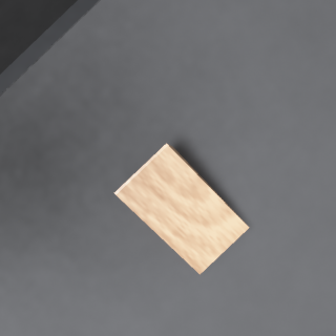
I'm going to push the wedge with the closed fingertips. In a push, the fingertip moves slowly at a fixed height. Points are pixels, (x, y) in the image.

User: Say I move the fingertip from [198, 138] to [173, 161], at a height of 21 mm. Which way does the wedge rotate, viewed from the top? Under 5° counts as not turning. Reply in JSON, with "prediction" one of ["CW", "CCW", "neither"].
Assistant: {"prediction": "CCW"}
